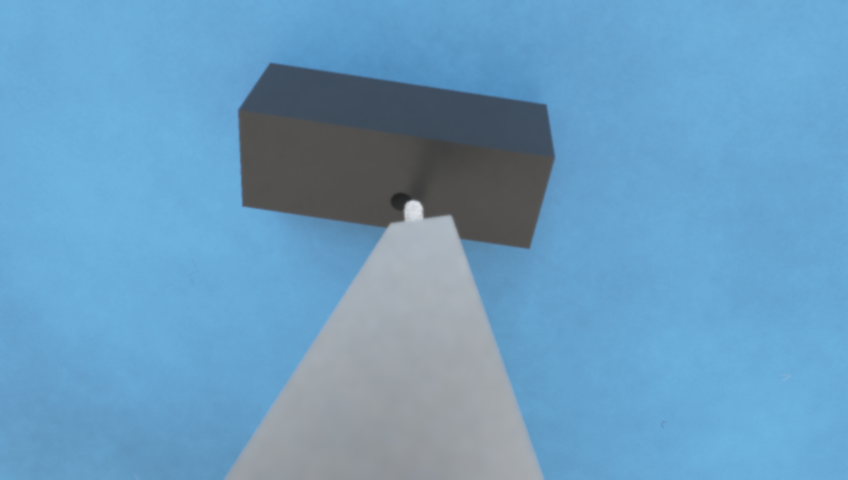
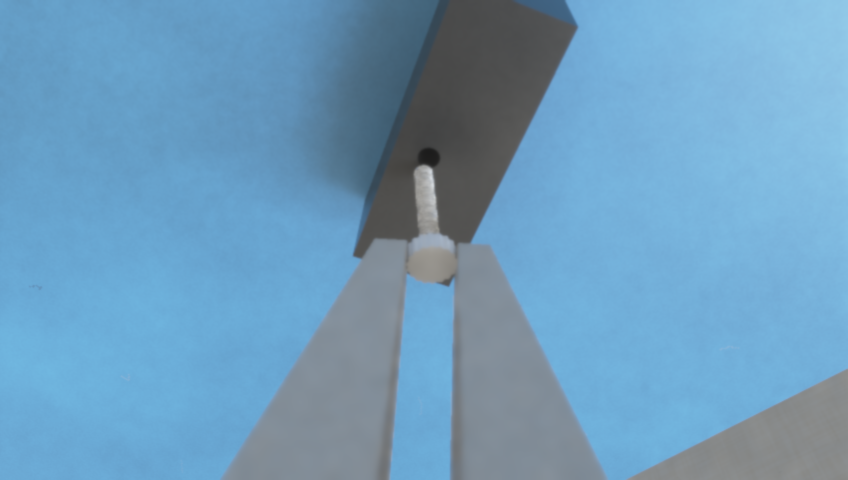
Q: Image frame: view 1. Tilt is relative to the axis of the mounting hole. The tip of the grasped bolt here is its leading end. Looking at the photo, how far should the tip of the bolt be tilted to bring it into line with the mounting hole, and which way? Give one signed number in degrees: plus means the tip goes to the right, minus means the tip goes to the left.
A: 5.3°

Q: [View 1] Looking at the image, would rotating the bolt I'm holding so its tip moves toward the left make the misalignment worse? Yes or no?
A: Yes

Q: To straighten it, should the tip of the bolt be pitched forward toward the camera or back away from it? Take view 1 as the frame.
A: The tip should be pitched forward toward the camera.

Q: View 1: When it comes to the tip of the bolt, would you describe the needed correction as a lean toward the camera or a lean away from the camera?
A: Toward

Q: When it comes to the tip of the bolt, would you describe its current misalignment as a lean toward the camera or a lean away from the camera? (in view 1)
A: Away

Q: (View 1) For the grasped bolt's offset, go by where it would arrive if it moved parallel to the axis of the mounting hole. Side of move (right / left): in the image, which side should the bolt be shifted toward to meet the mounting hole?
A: Left

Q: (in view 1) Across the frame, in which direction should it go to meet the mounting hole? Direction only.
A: left

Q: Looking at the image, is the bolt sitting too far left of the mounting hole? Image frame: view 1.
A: No
